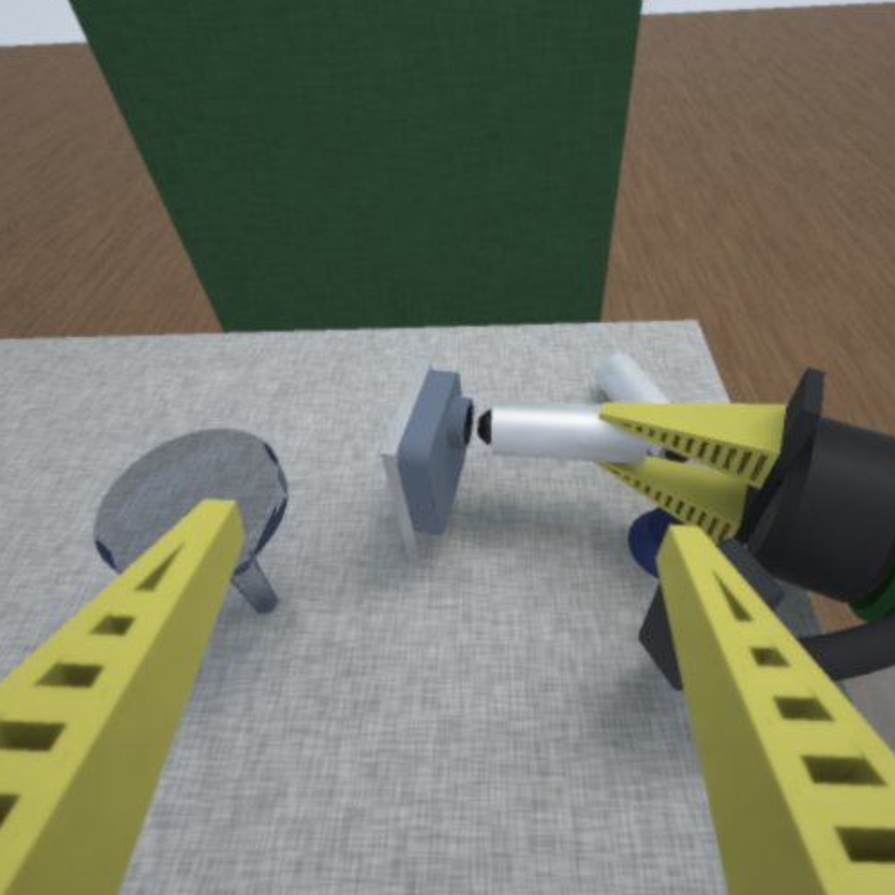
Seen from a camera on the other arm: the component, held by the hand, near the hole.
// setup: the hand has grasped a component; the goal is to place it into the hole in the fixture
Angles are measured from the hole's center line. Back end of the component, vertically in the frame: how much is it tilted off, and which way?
4.2°, up
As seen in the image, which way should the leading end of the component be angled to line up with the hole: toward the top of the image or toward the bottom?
top
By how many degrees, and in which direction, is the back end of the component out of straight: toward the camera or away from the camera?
4.9°, away from the camera
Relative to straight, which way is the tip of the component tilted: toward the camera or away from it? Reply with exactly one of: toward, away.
toward
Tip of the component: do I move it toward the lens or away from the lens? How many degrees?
Away from the lens, 4.9°
